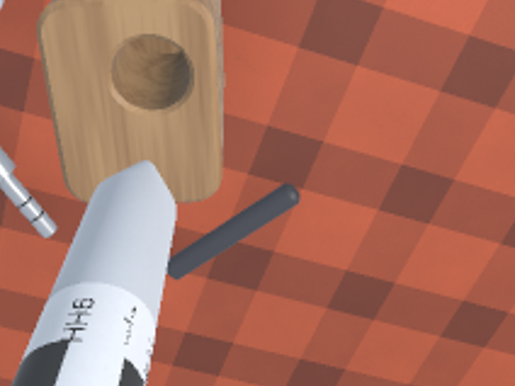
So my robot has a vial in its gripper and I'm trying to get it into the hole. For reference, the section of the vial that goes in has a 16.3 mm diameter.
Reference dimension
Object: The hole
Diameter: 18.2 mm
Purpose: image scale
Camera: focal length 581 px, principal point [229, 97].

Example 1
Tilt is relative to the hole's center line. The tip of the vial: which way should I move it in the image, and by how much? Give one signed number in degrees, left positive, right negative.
1.5°

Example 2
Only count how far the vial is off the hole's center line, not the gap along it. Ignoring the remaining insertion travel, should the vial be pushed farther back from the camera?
No.

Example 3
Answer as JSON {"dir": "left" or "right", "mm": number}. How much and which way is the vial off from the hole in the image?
{"dir": "right", "mm": 4.4}
